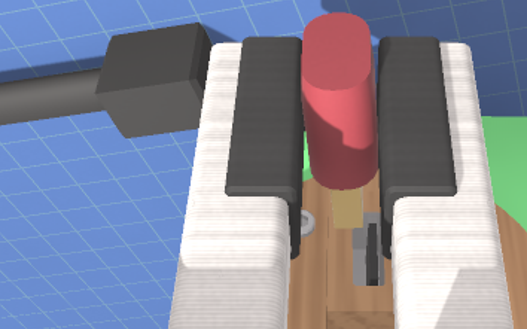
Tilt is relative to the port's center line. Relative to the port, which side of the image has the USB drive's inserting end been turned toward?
Right
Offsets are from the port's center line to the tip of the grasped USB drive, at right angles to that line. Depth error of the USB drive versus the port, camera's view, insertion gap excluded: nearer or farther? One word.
farther
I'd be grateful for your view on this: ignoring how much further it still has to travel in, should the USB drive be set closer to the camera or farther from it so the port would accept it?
closer
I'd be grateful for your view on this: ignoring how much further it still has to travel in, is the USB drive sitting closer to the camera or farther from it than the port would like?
farther
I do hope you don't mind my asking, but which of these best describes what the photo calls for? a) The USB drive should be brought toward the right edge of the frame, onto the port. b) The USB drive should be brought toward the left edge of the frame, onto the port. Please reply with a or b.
a
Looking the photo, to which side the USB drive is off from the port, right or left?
Left
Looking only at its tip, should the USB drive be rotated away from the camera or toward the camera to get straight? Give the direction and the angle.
Away from the camera, 4°
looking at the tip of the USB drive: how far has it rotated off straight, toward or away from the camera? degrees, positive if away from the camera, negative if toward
-4°
